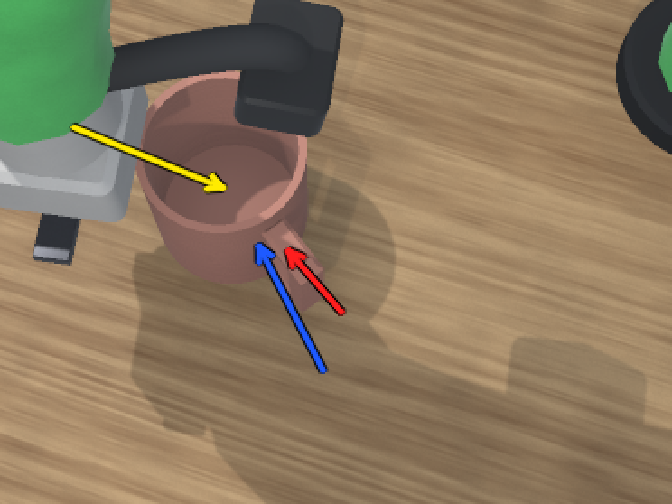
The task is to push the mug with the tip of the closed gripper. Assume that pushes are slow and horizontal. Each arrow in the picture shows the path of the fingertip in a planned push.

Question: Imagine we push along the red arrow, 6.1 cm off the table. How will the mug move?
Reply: It slides along with almost no turn.
